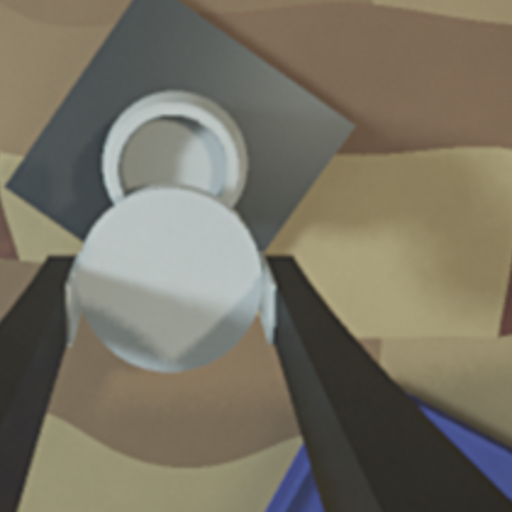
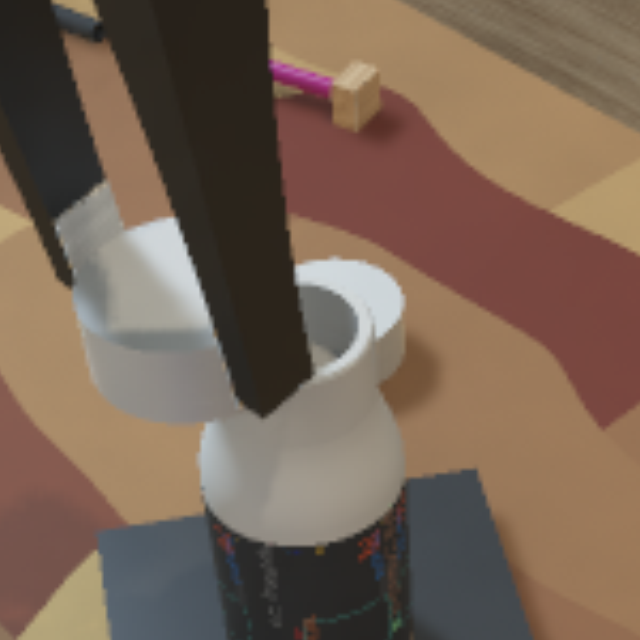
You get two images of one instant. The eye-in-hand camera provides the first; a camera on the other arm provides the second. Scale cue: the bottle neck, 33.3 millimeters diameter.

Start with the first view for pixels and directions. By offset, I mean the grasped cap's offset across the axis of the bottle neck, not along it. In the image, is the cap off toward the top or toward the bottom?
Bottom
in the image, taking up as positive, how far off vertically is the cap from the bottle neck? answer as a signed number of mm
-22.2 mm
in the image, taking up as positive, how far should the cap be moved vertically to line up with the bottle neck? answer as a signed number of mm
+22.2 mm
